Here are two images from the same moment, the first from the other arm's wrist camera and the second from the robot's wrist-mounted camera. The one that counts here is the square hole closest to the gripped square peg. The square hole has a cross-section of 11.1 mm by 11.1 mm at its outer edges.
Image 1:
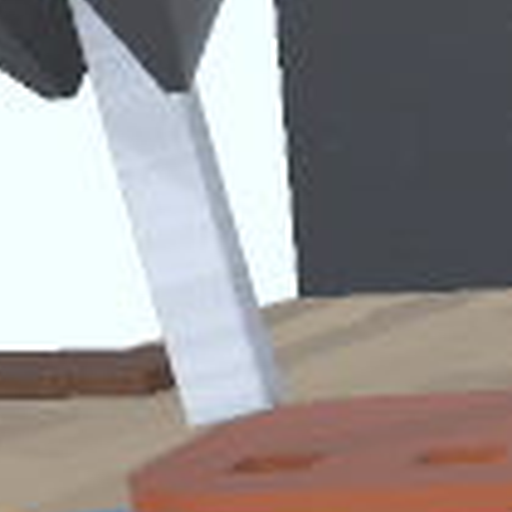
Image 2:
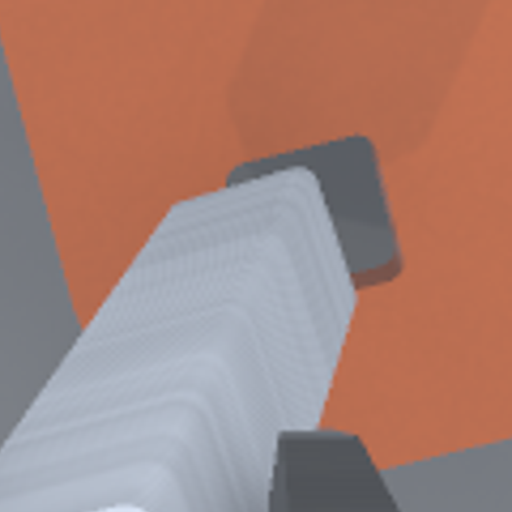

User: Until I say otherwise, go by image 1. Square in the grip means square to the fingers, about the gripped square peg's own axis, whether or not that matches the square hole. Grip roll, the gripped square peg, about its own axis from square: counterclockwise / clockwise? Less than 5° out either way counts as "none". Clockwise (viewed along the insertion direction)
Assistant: counterclockwise
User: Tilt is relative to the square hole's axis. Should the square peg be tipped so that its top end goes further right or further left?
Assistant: right
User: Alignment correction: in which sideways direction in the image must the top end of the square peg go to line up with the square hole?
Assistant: Right
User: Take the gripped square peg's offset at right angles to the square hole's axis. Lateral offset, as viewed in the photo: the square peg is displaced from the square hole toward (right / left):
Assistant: Left
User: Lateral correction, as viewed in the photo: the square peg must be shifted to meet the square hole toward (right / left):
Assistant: Right
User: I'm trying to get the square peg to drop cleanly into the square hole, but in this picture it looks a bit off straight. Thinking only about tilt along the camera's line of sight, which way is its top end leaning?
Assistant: Away from the camera
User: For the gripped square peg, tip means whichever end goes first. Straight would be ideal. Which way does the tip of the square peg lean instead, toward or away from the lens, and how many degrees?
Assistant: Toward the lens, 3°
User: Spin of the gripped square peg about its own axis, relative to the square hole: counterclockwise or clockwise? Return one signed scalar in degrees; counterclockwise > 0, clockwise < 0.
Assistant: 5
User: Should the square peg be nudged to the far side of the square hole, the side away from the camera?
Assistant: No
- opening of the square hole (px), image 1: (275, 463)
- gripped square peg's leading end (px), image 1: (238, 414)
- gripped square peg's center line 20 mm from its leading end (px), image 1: (194, 261)
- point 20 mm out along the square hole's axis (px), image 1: (261, 305)
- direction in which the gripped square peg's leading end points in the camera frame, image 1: [0.27, 0.96, 0.04]
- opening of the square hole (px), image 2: (315, 223)
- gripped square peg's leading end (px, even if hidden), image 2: (262, 256)
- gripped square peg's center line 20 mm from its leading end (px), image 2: (219, 344)
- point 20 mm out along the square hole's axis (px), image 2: (342, 286)
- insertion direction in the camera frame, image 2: [0.00, -0.18, 0.98]
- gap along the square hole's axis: 6 mm
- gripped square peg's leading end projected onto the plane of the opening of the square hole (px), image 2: (257, 237)
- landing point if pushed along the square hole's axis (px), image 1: (243, 464)
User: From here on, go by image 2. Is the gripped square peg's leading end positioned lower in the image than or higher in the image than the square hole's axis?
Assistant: lower
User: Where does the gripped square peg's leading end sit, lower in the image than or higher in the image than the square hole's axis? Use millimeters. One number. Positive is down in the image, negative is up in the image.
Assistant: 1
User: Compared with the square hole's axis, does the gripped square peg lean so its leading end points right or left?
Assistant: right
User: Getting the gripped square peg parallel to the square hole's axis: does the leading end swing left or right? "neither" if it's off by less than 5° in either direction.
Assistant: left
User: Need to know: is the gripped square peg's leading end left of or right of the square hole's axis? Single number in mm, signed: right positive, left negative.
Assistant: -4
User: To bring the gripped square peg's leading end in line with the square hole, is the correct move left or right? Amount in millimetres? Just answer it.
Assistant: 4 mm right
